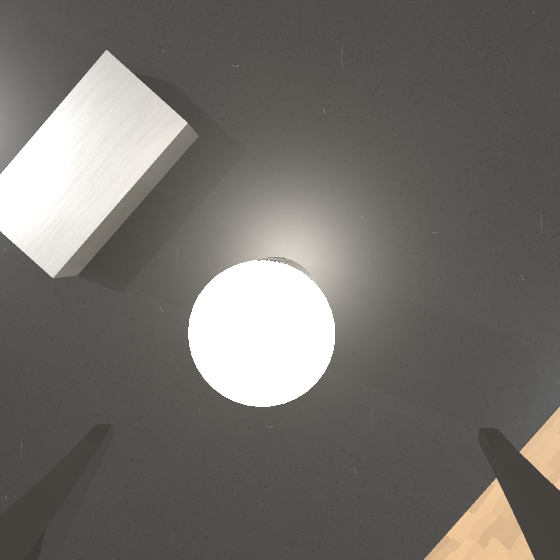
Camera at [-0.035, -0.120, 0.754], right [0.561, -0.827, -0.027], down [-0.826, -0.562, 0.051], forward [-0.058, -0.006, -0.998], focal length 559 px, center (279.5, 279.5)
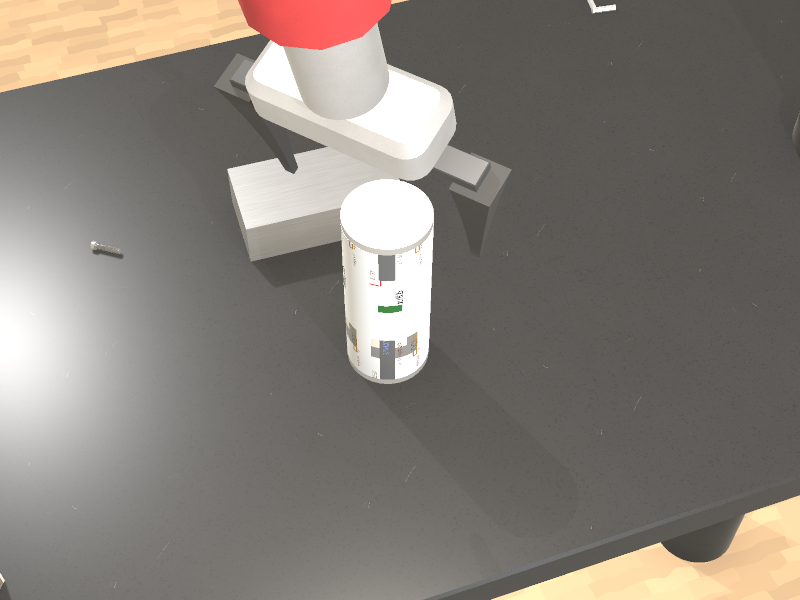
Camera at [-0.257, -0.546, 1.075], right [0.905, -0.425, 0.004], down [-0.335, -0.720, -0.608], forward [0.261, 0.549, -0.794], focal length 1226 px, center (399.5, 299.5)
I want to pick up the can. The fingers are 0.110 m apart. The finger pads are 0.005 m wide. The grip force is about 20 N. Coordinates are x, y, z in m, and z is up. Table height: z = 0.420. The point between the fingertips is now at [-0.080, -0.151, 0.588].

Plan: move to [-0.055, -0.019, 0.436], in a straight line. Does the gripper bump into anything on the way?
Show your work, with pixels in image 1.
Path of the gripper's tip: [294, 431] to [128, 180]
Height above the table: 0.168 m to 0.016 m
After 0.088 m, a finger hits the can at [333, 325].
Answer: Yes

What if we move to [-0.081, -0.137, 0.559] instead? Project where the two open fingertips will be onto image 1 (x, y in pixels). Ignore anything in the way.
[105, 384] and [417, 387]

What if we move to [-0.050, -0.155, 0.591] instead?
[178, 357] and [555, 360]

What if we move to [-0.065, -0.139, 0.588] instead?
[107, 366] and [474, 369]

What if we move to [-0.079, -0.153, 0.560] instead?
[146, 404] and [459, 407]
